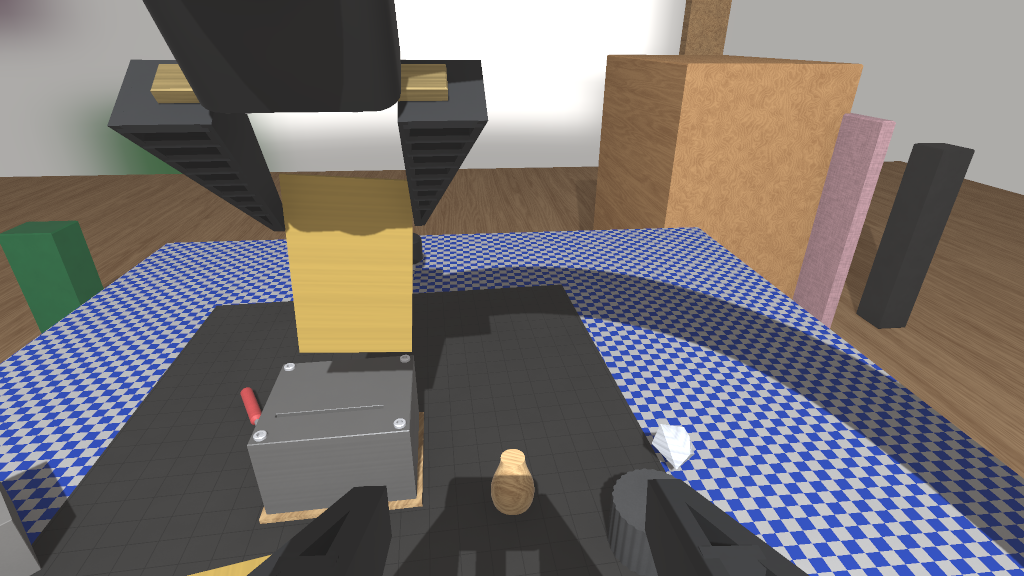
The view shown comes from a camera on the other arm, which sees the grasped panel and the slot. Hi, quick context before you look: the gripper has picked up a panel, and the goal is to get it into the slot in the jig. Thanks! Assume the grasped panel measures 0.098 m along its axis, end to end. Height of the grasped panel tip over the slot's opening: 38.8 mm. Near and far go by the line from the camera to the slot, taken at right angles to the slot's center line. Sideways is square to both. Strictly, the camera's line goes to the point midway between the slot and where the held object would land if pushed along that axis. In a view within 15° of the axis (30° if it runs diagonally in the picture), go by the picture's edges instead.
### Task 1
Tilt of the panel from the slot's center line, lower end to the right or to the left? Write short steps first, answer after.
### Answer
Lower end at (357, 351)
50 mm back along its center line: (352, 269)
If it were straight, that would be at (344, 268)
The difference has a component of 7.4 px to the right
At about 2.05 px/mm, that's 7.4 / 2.05 = 3.6 mm
Its rear end leans asin(3.6 / 50) = 4° that way, so its lower end points to the left
Answer: Left

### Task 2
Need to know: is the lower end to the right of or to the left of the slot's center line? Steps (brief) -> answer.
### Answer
Lower end at (357, 351), slot at (329, 411)
Gap along the axis ≈ 38.8 mm
Pushed straight in, it lands at (365, 407)
Its miss has a component of 35.6 px to the right
Scale that way ≈ 1.82 px/mm
Offset = 35.6 / 1.82 = 19.6 mm
Answer: Right

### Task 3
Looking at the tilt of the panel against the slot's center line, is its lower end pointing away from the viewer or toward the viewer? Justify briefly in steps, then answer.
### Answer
If it were straight, the panel would be seen about 58° from end-on
It's seen about 56° from end-on
Its rear end leans 58 - 56 = 2° toward the viewer, so its lower end points away from the viewer
Answer: Away

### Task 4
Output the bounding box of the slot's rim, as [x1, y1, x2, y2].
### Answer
[274, 405, 383, 417]

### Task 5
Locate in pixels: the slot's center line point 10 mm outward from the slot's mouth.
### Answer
(327, 397)

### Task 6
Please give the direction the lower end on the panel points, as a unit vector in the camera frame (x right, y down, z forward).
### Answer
[-0.09, 0.89, 0.45]

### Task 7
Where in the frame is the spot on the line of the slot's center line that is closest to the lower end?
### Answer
(319, 354)
